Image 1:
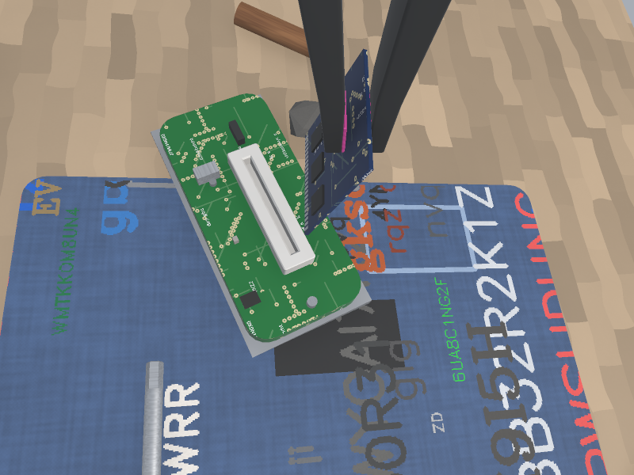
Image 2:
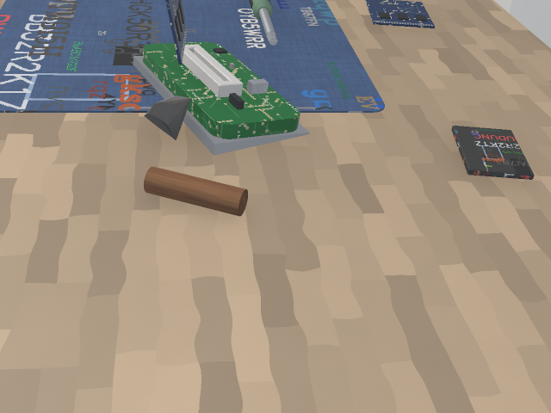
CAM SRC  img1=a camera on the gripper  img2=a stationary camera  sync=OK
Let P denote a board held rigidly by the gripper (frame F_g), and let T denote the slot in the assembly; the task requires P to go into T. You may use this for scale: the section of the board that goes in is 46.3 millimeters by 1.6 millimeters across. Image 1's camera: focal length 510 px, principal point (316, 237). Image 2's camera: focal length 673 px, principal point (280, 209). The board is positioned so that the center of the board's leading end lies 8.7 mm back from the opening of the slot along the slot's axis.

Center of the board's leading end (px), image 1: (306, 183)
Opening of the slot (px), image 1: (269, 203)
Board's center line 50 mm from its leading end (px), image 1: (359, 116)
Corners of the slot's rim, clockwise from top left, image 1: (243, 159), (250, 156), (298, 250), (291, 253)
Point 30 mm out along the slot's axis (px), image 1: (272, 168)
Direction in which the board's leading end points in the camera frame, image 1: [-0.37, 0.35, 0.86]
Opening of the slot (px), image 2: (208, 63)
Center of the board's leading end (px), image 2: (183, 48)
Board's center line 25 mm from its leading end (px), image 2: (174, 3)
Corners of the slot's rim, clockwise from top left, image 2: (188, 48), (194, 47), (230, 80), (224, 80)
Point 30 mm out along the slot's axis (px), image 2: (214, 10)
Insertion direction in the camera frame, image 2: [-0.15, 0.83, 0.53]
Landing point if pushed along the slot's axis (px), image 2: (181, 63)
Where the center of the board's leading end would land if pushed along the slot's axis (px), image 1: (304, 193)

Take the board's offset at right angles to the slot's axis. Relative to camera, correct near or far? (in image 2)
Far

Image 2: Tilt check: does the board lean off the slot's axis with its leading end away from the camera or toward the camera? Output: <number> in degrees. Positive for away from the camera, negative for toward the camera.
0

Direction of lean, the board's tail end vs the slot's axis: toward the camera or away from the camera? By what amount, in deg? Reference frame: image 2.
0 deg

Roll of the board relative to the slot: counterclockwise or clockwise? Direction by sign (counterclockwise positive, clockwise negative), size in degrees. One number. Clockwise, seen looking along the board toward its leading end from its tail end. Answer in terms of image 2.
-27

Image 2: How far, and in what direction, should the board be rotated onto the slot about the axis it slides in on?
27 degrees counterclockwise

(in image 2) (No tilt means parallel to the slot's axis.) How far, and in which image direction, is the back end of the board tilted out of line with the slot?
15° to the left

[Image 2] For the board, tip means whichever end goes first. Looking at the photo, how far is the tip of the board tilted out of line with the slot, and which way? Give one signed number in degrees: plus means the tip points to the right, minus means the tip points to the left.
15°

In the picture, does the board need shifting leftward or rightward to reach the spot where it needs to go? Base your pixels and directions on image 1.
It needs shifting leftward.

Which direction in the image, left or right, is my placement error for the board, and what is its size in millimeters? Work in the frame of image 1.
Right, 14.0 mm
